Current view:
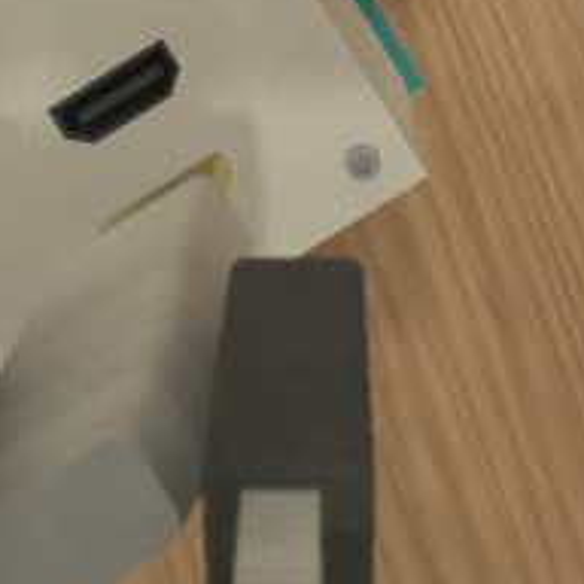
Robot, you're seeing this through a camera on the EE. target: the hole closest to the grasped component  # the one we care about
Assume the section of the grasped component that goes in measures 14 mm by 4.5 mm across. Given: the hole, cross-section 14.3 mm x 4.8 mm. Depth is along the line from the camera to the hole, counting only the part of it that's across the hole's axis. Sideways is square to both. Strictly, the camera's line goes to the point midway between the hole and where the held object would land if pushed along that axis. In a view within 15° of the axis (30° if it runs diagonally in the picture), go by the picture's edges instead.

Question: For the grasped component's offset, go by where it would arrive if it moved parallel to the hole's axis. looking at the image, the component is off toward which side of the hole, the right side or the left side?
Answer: the right side
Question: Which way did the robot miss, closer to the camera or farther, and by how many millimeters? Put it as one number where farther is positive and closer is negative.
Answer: +2.2 mm
